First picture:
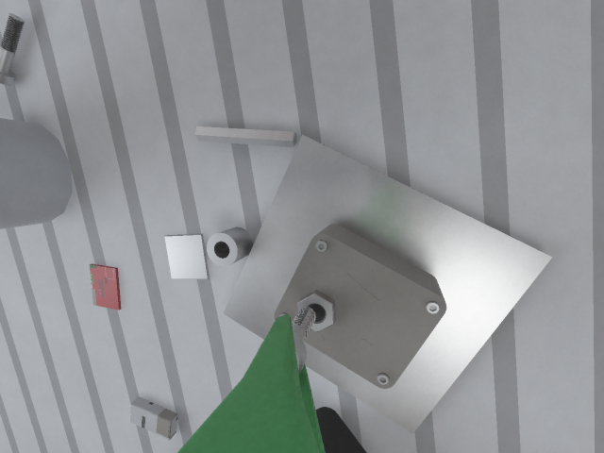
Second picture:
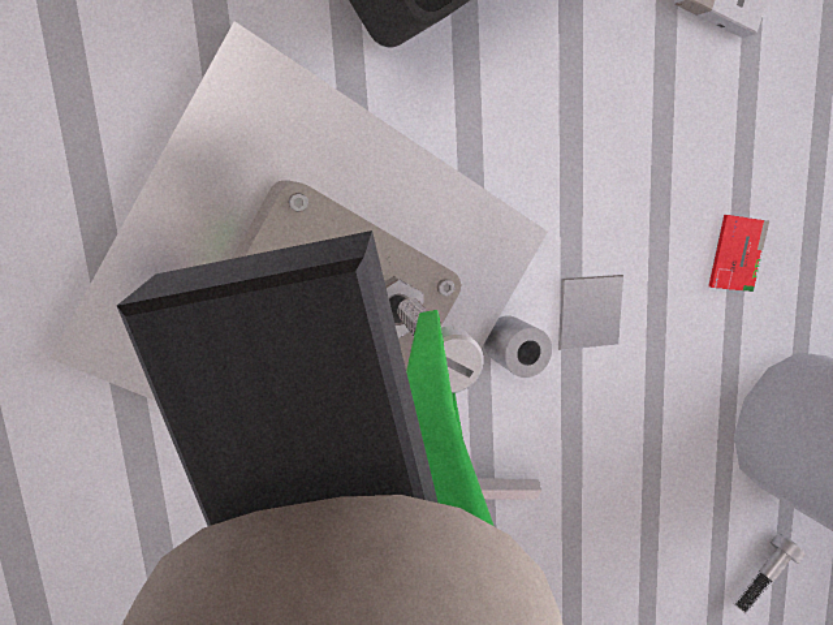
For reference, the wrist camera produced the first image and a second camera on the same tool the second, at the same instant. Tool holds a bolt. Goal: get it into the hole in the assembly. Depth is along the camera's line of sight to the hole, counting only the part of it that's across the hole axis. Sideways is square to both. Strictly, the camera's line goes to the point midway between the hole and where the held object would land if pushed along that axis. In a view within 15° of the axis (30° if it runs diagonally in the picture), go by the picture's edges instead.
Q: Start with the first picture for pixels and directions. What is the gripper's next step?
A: Swing the bolt's back end 6° farther from the camera, pivoting on its tip. Shift the bolt 2.5 mm right and 1.8 mm closer to the camera. Then push it straight in.

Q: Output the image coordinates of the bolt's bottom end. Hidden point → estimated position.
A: (307, 315)

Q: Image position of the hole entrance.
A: (315, 313)

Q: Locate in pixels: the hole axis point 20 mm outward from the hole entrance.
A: (303, 334)

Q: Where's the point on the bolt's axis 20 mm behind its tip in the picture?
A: (296, 332)

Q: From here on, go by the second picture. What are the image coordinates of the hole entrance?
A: (398, 309)

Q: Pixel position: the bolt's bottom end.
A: (409, 309)

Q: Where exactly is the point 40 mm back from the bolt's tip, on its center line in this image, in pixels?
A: (450, 360)

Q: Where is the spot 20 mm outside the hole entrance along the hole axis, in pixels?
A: (418, 325)

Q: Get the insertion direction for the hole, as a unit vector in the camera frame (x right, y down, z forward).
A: [-0.32, -0.21, 0.92]

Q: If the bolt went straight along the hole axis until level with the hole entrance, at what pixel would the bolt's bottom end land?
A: (408, 308)

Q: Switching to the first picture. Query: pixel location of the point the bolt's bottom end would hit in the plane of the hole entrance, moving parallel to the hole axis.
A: (308, 313)
